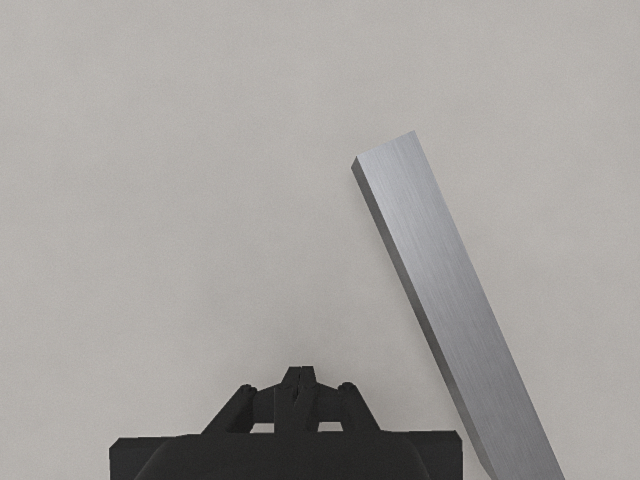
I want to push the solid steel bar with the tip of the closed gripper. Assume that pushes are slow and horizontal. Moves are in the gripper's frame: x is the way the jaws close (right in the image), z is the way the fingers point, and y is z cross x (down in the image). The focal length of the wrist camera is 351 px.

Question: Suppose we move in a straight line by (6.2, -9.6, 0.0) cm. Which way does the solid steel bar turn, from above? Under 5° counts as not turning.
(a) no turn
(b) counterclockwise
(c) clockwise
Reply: c

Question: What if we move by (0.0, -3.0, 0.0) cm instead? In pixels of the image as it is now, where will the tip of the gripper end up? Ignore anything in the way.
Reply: (299, 313)
